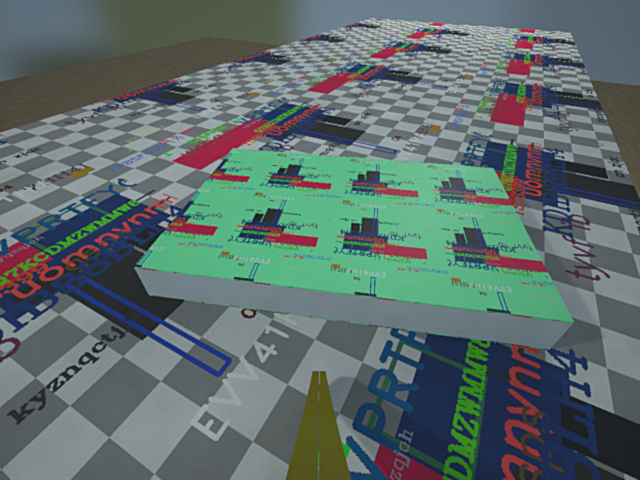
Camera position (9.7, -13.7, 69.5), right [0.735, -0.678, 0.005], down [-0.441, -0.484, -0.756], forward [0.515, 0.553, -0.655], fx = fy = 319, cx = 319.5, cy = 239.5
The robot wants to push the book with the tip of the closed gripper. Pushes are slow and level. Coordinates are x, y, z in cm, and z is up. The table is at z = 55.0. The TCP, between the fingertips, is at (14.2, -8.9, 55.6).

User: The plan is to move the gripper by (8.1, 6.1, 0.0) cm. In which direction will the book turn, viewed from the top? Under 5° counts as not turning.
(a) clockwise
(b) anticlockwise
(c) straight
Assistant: c
